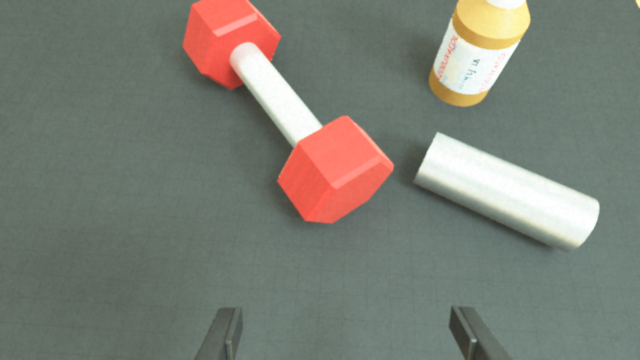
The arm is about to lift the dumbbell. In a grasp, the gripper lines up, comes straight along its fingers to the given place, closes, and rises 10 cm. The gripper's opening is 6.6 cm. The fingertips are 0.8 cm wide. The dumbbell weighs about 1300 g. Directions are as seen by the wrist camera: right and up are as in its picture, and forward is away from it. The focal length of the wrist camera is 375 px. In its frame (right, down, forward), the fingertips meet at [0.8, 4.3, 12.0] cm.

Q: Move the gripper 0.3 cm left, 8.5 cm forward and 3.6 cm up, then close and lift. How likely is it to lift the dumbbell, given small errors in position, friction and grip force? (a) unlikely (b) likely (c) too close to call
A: a

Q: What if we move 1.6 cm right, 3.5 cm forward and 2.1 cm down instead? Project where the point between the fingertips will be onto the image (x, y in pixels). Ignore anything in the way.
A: [378, 337]

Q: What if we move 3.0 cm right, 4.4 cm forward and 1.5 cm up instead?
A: [408, 245]
